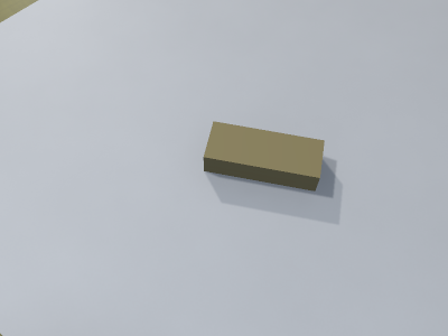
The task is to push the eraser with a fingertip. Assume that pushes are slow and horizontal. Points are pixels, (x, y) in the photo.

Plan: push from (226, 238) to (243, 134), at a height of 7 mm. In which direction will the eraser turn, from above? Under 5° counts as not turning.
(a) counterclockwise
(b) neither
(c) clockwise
c
